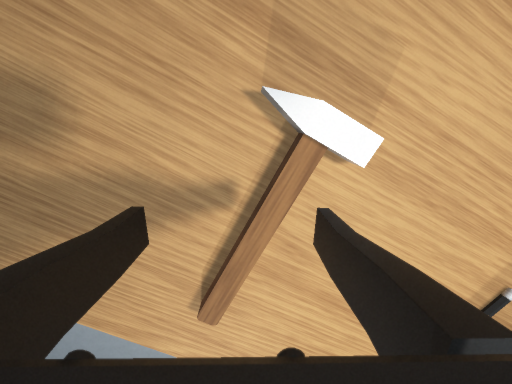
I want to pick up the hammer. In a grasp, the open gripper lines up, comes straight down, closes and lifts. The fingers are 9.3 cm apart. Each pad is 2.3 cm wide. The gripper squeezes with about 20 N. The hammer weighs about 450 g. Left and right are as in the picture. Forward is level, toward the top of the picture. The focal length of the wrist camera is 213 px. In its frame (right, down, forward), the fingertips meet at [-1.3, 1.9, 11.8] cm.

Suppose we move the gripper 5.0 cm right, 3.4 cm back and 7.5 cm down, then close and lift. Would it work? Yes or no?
No
